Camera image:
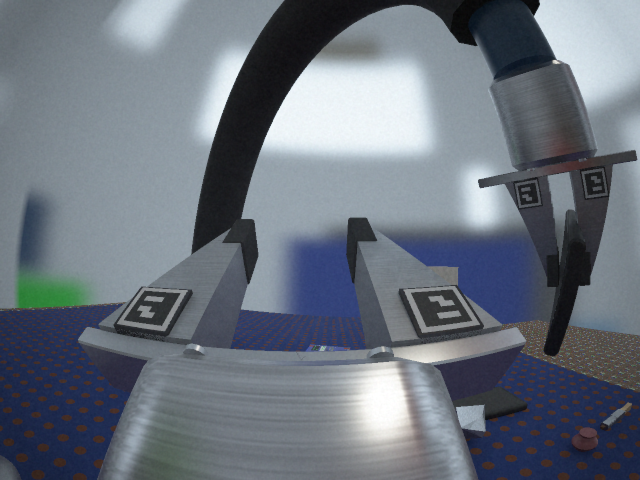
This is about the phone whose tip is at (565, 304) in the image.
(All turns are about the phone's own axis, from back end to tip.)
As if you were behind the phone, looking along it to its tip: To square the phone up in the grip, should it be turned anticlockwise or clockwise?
clockwise
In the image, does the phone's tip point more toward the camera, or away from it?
toward
